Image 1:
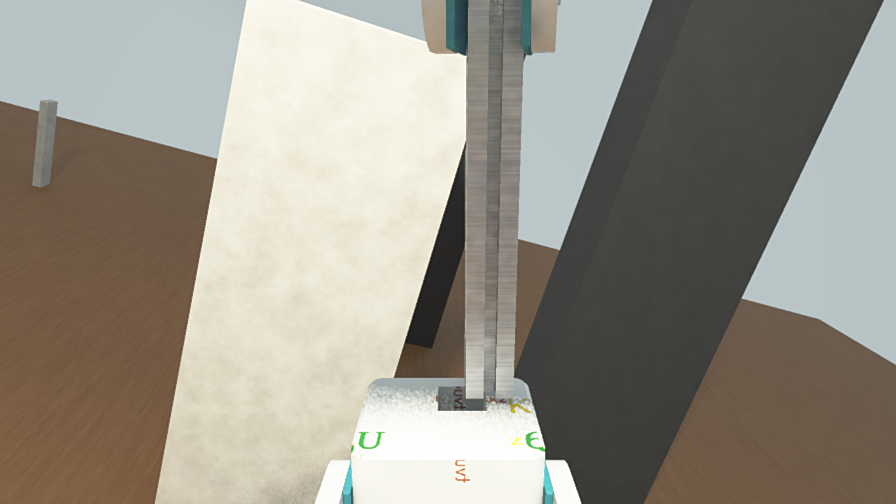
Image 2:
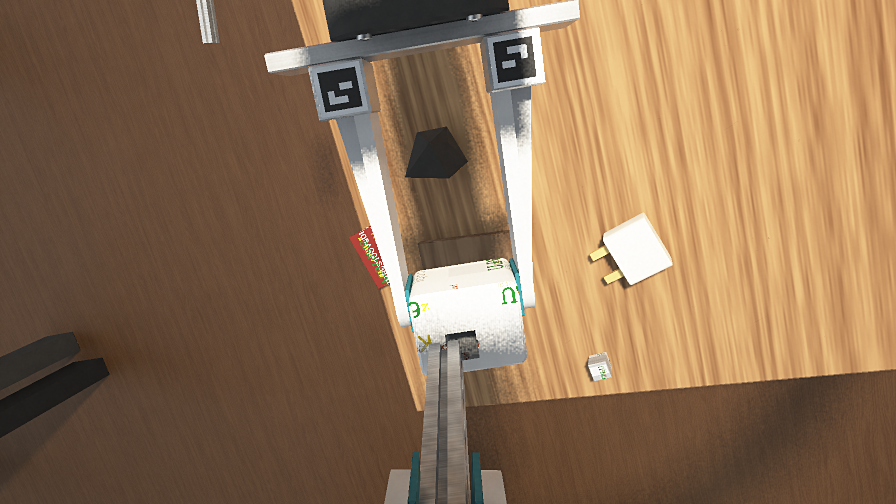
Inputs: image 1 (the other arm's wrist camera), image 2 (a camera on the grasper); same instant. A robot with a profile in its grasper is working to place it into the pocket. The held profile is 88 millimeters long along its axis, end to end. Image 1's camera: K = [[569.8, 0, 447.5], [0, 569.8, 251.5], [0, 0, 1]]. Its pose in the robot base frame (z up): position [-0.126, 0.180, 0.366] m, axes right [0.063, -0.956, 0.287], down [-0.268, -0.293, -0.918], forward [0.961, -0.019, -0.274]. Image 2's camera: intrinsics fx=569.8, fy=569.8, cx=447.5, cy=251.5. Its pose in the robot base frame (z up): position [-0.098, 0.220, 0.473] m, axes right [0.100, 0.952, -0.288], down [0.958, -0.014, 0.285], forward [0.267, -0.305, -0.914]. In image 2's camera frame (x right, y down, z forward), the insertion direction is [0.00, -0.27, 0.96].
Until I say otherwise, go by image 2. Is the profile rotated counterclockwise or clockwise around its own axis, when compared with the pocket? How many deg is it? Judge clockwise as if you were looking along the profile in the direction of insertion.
0 degrees
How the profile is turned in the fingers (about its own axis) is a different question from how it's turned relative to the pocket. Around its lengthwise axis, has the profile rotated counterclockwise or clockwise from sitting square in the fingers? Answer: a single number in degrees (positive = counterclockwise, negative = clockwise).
+10
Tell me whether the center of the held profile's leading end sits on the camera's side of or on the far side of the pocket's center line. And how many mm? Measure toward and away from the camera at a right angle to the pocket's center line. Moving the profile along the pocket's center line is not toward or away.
2.3 mm to the far side
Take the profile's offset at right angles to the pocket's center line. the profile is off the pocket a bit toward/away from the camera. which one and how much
away, 2.3 mm
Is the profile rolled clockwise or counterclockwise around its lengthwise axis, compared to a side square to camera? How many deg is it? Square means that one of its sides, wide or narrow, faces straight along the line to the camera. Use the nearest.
10 degrees counterclockwise
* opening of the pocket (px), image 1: (461, 398)
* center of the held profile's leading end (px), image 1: (487, 386)
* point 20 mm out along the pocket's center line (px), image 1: (462, 312)
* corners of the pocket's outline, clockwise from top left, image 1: (438, 386), (484, 386), (487, 411), (437, 411)
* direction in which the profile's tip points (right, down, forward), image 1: [0.00, 0.96, 0.27]
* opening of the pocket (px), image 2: (462, 346)
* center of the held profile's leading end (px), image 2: (446, 355)
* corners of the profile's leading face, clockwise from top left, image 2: (429, 344), (458, 339), (463, 366), (434, 370)
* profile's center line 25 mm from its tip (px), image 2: (446, 392)
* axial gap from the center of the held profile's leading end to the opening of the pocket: 1.9 mm
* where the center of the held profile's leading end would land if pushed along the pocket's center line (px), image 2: (446, 352)
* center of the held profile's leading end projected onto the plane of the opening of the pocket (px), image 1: (487, 394)
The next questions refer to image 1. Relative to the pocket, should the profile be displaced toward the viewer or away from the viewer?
Toward the viewer
